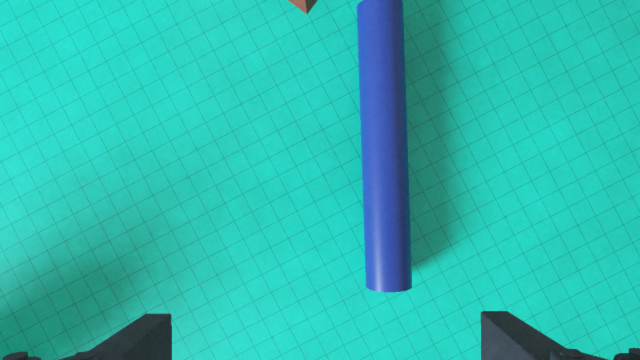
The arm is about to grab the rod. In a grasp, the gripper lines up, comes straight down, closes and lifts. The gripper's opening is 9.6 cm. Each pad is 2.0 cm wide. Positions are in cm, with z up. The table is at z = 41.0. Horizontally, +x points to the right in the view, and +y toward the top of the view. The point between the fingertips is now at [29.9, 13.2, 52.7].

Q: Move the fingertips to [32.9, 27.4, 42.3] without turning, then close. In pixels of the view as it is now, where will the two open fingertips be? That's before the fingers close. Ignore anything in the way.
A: [292, 18] and [464, 15]

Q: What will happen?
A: It's held firmly, and lifts cleanly.

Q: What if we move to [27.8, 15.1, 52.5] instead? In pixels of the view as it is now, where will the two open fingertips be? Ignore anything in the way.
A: [107, 284] and [410, 281]

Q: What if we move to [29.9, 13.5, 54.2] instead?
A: [152, 357] and [501, 355]

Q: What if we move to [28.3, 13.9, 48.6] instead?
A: [168, 289] and [403, 287]

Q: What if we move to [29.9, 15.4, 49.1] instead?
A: [204, 253] and [446, 251]
